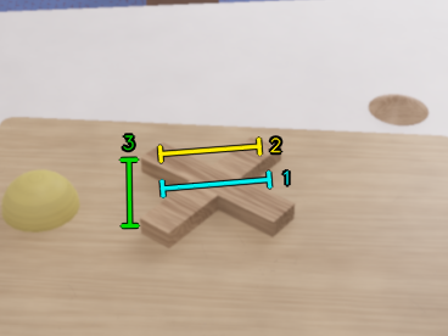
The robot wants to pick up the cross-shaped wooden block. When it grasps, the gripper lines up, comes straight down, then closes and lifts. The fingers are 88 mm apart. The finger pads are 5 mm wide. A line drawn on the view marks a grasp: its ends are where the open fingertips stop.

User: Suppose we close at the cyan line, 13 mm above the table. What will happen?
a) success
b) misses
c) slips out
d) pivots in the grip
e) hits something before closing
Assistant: a
